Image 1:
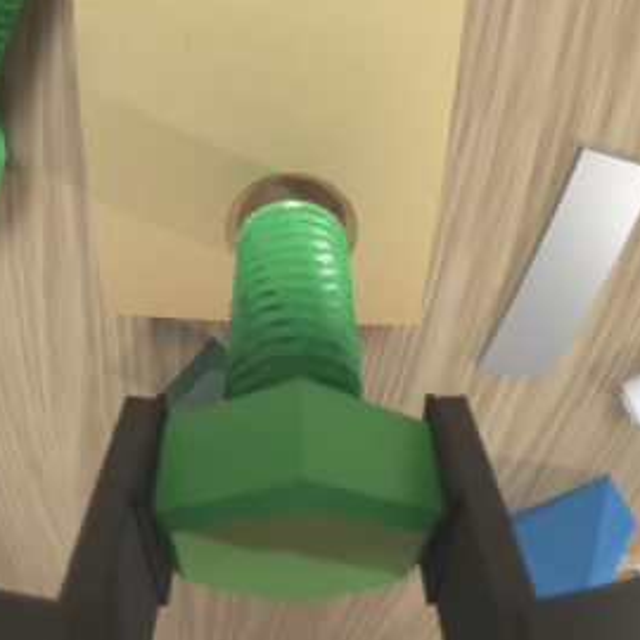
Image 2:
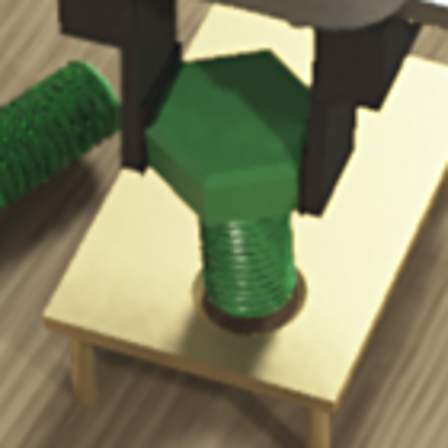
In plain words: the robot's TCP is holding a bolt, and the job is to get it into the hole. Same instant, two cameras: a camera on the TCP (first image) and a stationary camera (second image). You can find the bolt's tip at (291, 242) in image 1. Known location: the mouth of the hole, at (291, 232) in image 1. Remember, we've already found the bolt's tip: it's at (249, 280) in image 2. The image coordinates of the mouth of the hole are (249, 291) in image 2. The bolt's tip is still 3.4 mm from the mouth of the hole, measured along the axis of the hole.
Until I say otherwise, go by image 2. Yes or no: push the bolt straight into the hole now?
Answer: No. Tilt the bolt's rear end 7 deg further from the camera, pivoting on its leading end. Then push it straight in.
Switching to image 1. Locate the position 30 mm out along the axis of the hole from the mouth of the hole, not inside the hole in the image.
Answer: (290, 338)
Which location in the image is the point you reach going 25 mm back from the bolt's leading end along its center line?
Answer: (293, 346)
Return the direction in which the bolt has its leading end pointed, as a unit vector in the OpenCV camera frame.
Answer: [-0.03, -0.53, 0.85]
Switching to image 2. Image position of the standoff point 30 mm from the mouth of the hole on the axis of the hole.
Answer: (247, 195)
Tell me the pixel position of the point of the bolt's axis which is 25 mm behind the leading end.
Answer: (244, 213)
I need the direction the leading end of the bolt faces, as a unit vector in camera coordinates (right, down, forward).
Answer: [-0.01, 0.48, 0.88]
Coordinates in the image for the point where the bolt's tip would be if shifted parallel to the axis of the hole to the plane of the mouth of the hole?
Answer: (250, 290)
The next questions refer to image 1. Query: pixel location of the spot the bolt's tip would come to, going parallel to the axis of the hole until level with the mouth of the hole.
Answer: (291, 232)
